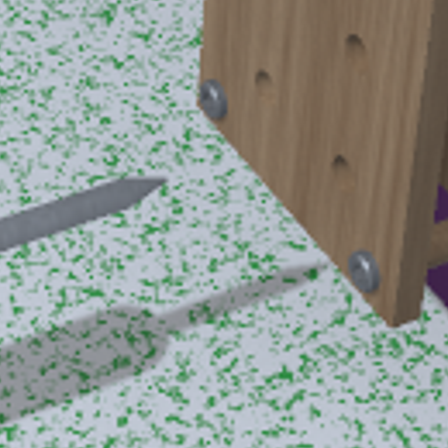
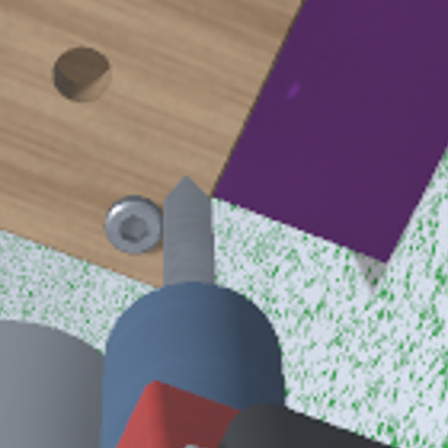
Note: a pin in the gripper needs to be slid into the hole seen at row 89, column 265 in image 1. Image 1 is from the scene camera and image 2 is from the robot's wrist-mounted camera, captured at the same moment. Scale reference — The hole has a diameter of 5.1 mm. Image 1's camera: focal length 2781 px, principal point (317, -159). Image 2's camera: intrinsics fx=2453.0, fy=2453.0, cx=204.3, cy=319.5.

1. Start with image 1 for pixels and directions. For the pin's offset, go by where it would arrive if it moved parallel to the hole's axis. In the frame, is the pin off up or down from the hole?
down
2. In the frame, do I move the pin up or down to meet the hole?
up
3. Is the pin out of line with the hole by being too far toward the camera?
No
